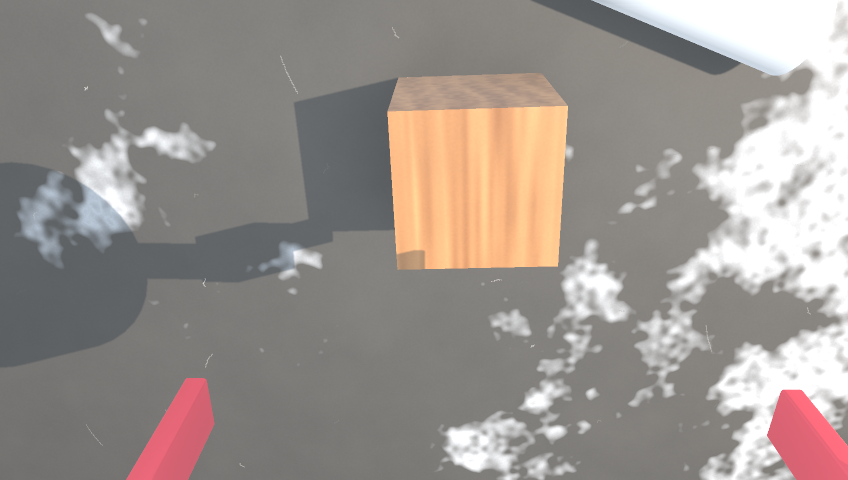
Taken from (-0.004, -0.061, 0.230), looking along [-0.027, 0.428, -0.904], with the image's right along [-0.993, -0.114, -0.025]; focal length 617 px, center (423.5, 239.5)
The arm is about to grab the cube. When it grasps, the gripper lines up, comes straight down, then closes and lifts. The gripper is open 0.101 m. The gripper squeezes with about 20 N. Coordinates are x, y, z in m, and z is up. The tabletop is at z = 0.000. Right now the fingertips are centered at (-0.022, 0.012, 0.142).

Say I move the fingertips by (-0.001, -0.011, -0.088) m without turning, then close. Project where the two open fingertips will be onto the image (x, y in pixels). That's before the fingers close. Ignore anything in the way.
(310, 181) and (645, 186)

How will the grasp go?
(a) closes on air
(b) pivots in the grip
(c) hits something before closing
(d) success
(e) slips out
a
